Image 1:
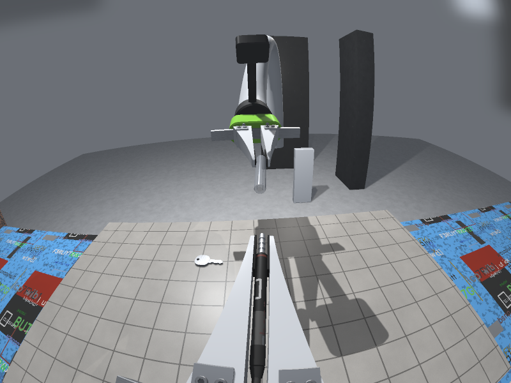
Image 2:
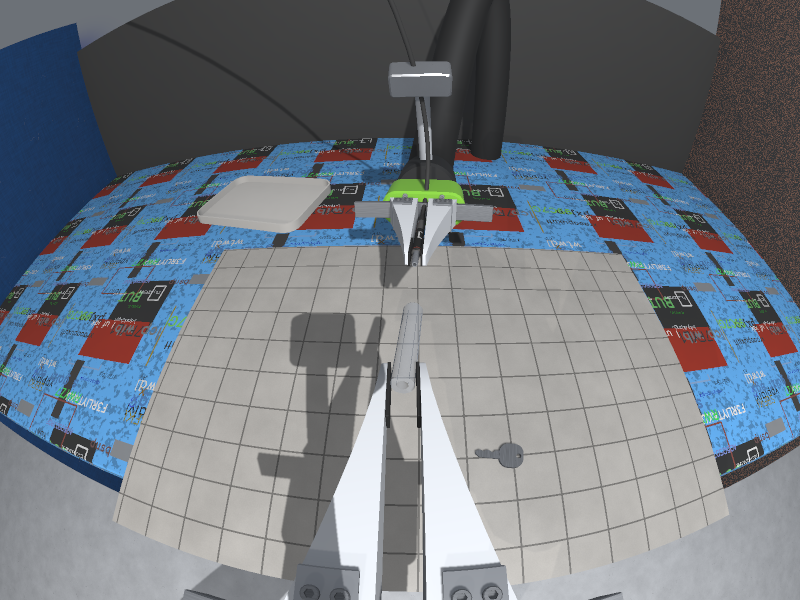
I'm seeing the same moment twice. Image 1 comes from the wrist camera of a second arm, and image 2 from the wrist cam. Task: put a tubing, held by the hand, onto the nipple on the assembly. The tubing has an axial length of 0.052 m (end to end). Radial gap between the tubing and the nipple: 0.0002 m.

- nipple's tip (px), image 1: (262,234)
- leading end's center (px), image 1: (259,189)
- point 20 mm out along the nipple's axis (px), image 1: (262,214)
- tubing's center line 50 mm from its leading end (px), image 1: (261,160)
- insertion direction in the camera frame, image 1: [-0.04, 0.61, -0.79]
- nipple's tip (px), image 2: (414,264)
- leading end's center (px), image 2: (413,310)
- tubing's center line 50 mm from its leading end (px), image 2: (402,380)
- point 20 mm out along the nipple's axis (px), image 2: (412,279)
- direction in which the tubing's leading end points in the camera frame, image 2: [0.11, -0.55, 0.83]
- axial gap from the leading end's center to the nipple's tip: 51.2 mm
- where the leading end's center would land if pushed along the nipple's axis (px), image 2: (419,264)
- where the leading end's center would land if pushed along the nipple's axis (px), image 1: (257,234)
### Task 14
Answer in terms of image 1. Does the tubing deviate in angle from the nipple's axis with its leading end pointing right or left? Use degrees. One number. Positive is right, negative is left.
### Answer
0
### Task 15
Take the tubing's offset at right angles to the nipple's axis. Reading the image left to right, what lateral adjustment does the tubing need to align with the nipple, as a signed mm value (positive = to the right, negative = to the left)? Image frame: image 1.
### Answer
+3.0 mm
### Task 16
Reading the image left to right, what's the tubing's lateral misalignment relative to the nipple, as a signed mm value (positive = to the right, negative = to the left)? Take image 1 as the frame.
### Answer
-3.0 mm
